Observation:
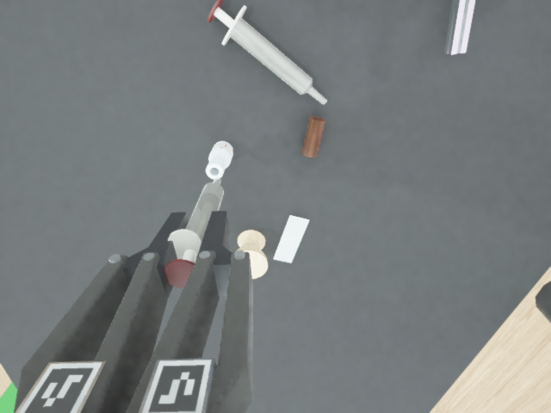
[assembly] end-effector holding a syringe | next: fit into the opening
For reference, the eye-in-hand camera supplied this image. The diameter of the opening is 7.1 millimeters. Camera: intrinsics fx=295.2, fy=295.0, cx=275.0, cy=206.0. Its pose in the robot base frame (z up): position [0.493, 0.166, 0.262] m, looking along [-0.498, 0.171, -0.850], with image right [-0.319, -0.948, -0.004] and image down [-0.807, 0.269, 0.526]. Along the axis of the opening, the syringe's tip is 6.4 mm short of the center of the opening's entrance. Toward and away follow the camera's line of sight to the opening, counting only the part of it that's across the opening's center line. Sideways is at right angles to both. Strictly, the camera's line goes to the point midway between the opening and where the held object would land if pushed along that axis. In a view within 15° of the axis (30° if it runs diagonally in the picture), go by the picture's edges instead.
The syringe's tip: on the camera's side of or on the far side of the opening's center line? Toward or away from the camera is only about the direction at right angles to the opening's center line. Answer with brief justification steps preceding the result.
Tip at (218, 179), opening at (214, 171)
Gap along the axis ≈ 6.4 mm
Pushed straight in, it lands at (219, 175)
Its miss has a component of 1.6 px away from the camera
Scale that way ≈ 1.17 px/mm
Offset = 1.6 / 1.17 = 1.4 mm
=> far side

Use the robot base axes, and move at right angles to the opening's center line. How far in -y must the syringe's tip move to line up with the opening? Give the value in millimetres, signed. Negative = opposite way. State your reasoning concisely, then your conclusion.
Move right ≈ -4.5 mm, along [-0.69, -0.72, 0.00]
Move away from the camera ≈ -1.4 mm, along [-0.72, 0.69, 0.00]
y: -4.5 × -0.72 + -1.4 × 0.69 = 2.3 mm
=> -2.3

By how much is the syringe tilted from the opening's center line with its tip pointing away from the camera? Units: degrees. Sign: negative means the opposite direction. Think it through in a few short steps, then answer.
If it were straight, the syringe would be seen about 29° from end-on
It's seen about 28° from end-on
Its rear end leans 29 - 28 = 1° towards the camera, so its tip points away from the camera
=> 1

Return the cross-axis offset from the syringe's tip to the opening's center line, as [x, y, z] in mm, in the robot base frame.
[4.1, 2.3, 0.0]

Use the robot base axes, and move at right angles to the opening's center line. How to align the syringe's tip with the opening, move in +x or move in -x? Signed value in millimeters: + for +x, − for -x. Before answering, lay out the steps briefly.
Move right ≈ -4.5 mm, along [-0.69, -0.72, 0.00]
Move away from the camera ≈ -1.4 mm, along [-0.72, 0.69, 0.00]
x: -4.5 × -0.69 + -1.4 × -0.72 = 4.1 mm
=> 4.1

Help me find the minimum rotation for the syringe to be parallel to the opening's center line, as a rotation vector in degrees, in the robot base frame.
[-1, -1, 0]

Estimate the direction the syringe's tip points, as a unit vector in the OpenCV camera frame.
[-0.01, -0.51, 0.86]

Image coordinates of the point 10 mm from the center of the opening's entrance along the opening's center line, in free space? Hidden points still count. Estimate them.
(212, 177)

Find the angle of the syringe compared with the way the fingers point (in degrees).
0°

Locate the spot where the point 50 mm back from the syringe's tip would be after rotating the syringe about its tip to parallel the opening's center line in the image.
(203, 216)
